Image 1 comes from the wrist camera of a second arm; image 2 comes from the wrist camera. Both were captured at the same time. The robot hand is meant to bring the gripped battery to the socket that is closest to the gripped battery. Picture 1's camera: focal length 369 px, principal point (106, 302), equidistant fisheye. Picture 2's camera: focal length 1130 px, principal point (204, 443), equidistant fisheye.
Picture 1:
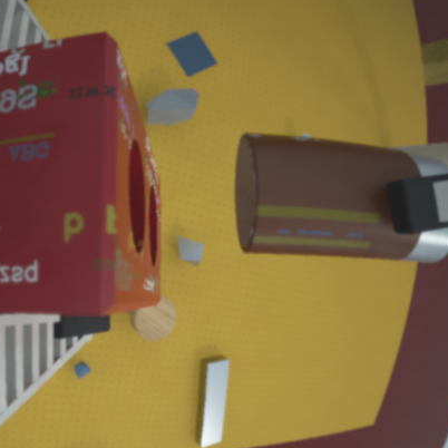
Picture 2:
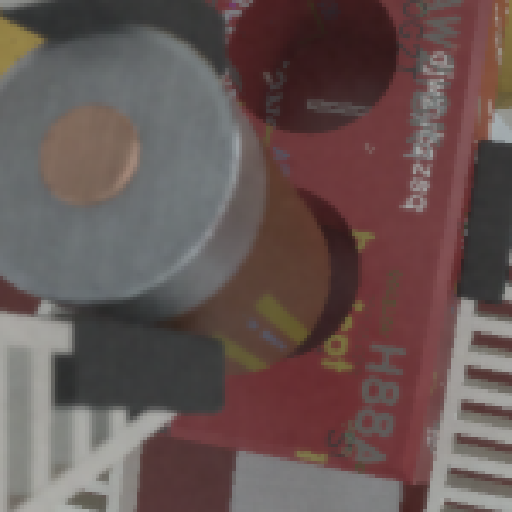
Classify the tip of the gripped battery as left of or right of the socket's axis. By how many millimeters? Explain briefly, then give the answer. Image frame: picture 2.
Tip at (230, 275), socket at (271, 271)
Gap along the axis ≈ 23.3 mm
Pushed straight in, it lands at (269, 302)
Its miss has a component of 2.3 px left
Scale that way ≈ 6.61 px/mm
Offset = 2.3 / 6.61 = 0.3 mm
Answer: left, 0.3 mm

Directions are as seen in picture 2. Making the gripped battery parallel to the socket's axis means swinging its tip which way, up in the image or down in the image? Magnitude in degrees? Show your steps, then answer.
Tip at (230, 275)
50 mm back along its center line: (91, 157)
If it were straight, that would be at (88, 179)
The difference has a component of 22.5 px up in the image
At about 11.08 px/mm, that's 22.5 / 11.08 = 2.0 mm
Its rear end leans asin(2.0 / 50) = 2° that way, so its tip points down in the image
Answer: up, 2 degrees

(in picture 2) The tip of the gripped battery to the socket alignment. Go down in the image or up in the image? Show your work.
Tip at (230, 275), socket at (271, 271)
Gap along the axis ≈ 23.3 mm
Pushed straight in, it lands at (269, 302)
Its miss has a component of 30.6 px down in the image
Scale that way ≈ 6.65 px/mm
Offset = 30.6 / 6.65 = 4.6 mm
Answer: up

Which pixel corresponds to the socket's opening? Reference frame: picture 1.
(138, 196)

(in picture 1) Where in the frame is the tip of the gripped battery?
(243, 192)

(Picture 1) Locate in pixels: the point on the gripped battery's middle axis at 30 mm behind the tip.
(366, 201)

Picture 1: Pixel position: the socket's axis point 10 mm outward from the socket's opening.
(182, 195)

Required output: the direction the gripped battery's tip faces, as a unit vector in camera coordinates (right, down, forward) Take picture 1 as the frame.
[-0.98, -0.02, 0.18]

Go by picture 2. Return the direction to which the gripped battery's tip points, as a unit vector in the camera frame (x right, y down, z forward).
[0.26, 0.07, 0.96]

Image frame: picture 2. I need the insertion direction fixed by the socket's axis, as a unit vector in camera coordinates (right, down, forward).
[0.27, 0.02, 0.96]

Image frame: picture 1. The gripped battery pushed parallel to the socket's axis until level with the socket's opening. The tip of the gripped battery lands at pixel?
(135, 193)

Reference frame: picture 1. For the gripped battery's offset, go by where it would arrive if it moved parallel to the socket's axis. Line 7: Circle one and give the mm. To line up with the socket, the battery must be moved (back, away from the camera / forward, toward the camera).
Back, away from the camera, 4.5 mm

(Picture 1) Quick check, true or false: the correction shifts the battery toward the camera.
False
